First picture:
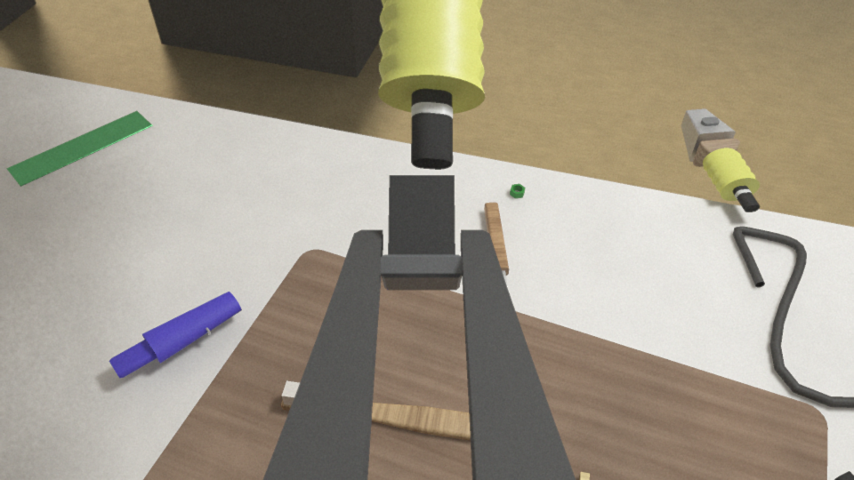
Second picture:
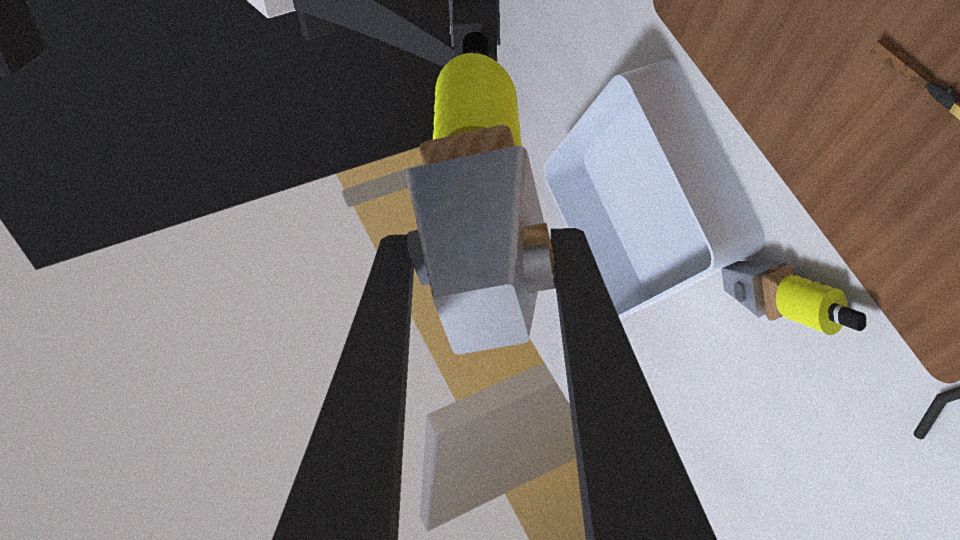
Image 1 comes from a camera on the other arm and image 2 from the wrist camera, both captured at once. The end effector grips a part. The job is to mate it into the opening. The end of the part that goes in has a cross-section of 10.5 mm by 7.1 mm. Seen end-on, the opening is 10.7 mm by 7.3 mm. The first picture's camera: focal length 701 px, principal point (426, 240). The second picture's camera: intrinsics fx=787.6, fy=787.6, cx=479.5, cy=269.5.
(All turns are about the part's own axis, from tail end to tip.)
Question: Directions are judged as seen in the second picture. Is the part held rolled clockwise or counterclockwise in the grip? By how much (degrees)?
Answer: counterclockwise, 11.4°

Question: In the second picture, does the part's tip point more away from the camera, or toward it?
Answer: away
